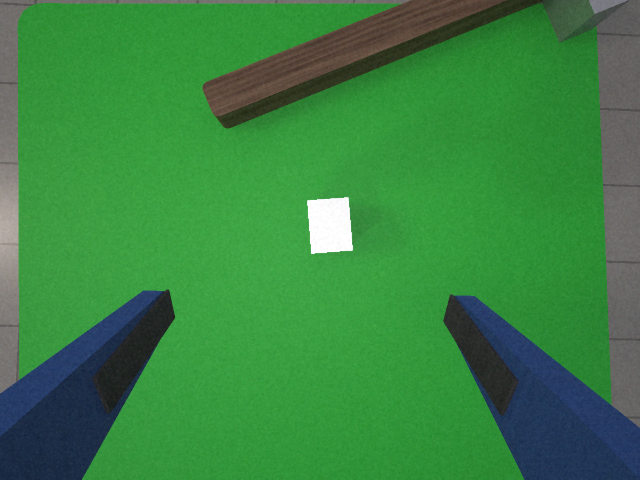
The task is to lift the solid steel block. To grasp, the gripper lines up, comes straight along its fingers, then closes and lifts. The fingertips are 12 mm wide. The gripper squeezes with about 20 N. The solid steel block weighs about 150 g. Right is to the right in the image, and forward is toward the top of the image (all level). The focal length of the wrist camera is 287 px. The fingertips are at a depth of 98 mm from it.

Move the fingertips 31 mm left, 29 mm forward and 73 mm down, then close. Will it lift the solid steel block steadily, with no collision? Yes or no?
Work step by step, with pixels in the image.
Open fingertips: (180, 229) and (338, 232)
Their height above the table: 15 mm
Way in: a finger hits the solid steel block at (340, 250).
Answer: No

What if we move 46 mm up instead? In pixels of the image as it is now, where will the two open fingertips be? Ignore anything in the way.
(43, 358) and (564, 363)

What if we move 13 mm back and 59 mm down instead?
(225, 305) and (396, 308)

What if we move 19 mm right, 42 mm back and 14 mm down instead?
(240, 406) and (479, 407)

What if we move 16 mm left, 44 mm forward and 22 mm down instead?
(161, 186) and (383, 191)

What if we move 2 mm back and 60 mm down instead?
(226, 284) and (395, 287)

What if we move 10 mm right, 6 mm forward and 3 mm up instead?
(197, 286) and (478, 291)

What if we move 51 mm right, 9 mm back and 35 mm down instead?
(321, 307) and (518, 310)

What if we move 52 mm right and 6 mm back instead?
(326, 320) and (592, 323)
